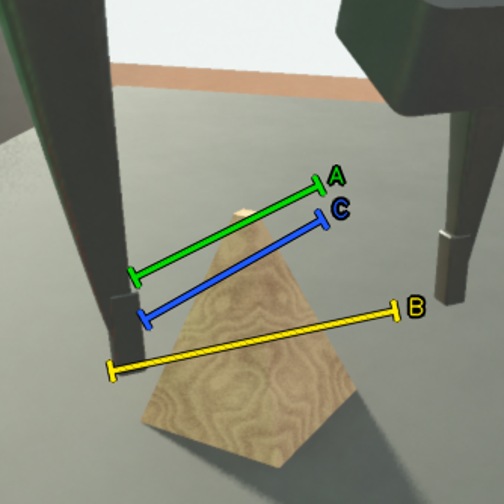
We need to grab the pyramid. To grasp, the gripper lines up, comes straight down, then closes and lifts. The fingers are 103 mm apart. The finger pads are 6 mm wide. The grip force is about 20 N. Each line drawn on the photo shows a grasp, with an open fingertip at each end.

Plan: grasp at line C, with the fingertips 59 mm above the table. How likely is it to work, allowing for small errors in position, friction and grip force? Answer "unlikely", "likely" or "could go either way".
likely
